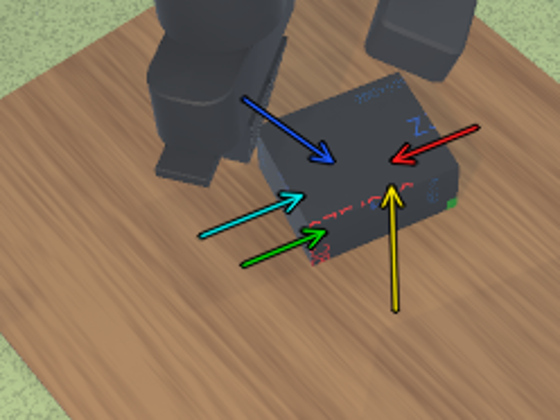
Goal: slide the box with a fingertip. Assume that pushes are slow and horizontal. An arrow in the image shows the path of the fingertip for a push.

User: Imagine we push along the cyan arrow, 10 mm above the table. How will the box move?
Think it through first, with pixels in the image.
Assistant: The push goes from (201, 236) to (301, 195).
In the image, it goes mostly right.
The center of mass is at (356, 166). Projected to the push's height, it's at (356, 175).
The push's line passes through the center of mass.
Pushing right, through the center of mass, slides it with almost no turn.
Answer: It slides along with almost no turn.
